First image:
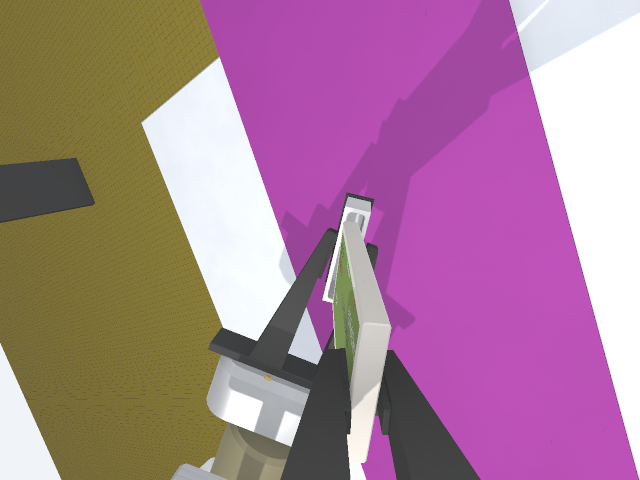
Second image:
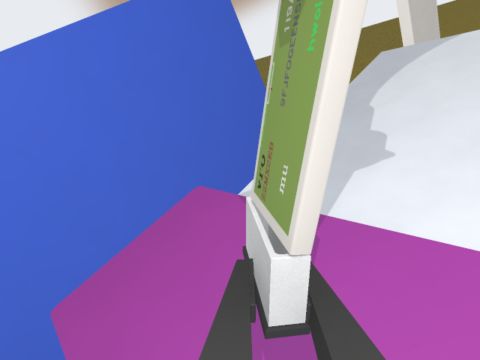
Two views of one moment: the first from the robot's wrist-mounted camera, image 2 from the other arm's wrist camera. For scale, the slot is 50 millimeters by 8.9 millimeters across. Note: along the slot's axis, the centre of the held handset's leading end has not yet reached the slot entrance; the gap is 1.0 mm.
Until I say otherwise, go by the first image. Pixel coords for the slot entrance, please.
(345, 258)

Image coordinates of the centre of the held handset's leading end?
(344, 265)

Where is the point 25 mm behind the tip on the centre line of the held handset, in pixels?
(347, 285)

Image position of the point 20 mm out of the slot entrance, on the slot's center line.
(343, 271)

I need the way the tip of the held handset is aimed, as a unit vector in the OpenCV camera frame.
[0.00, -0.32, 0.95]

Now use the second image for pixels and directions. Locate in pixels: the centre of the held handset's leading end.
(275, 222)

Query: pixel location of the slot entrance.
(272, 220)

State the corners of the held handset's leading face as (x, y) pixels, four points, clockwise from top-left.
(251, 198), (265, 199), (310, 254), (290, 255)

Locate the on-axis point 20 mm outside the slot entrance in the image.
(273, 174)

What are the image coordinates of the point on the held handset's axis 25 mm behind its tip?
(286, 162)

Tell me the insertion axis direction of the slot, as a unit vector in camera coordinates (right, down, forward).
[0.00, 0.94, 0.33]

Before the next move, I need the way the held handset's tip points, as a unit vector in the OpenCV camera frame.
[-0.12, 0.94, 0.32]

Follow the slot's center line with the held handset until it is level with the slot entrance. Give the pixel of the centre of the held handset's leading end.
(275, 224)

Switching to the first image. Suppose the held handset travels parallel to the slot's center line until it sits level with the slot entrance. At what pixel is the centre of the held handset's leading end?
(345, 264)

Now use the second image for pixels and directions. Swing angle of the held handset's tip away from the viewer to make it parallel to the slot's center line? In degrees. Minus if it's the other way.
2

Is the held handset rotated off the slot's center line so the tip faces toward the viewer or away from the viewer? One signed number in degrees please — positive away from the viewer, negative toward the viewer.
-2

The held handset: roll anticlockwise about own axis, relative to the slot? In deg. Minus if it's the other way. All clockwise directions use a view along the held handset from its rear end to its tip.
6

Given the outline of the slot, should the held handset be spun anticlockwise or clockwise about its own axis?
clockwise

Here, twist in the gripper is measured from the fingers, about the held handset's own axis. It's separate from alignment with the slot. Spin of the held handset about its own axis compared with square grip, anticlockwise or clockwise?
clockwise

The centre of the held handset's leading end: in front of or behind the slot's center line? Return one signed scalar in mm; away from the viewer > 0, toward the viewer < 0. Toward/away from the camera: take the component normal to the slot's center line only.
-3.4

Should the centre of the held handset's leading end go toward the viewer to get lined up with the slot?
no

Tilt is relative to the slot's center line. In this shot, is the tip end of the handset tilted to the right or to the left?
It's tilted to the left.

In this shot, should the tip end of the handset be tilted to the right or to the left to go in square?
It should be tilted to the right.
